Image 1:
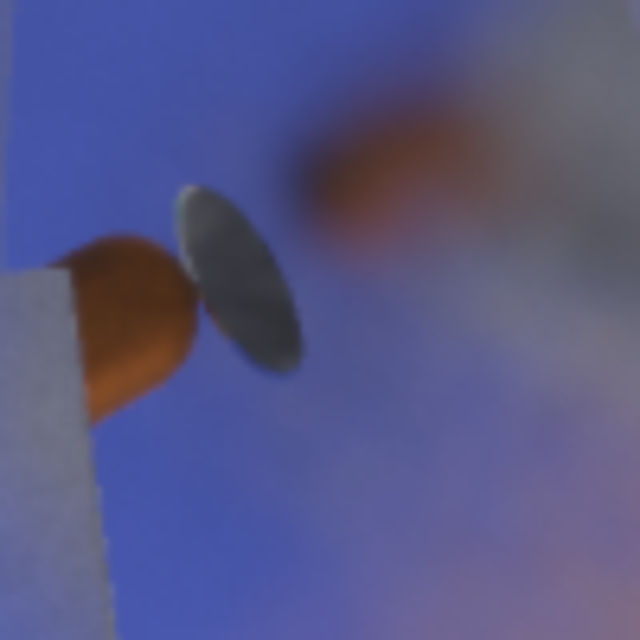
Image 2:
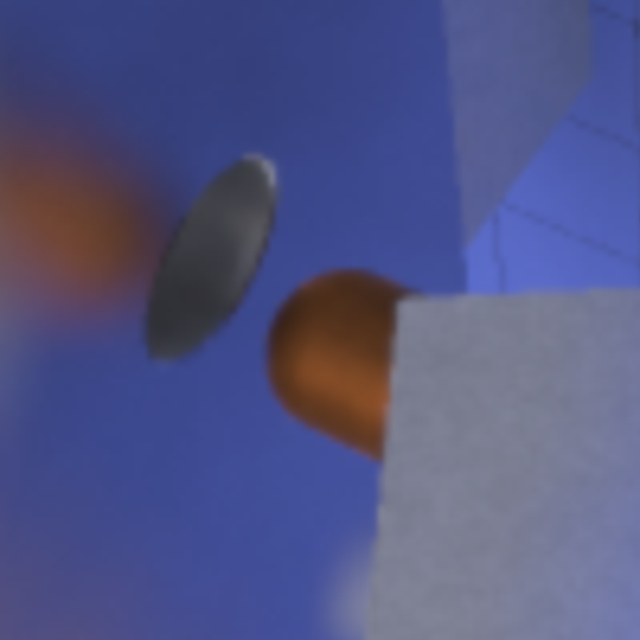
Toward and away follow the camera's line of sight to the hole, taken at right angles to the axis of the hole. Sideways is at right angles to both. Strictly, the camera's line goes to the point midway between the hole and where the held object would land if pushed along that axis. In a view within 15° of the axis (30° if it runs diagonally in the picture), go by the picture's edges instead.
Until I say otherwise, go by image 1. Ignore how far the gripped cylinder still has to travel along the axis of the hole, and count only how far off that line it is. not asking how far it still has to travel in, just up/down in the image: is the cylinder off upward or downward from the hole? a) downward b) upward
b

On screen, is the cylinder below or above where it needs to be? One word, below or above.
above

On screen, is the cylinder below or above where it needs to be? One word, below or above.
above

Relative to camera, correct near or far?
Far
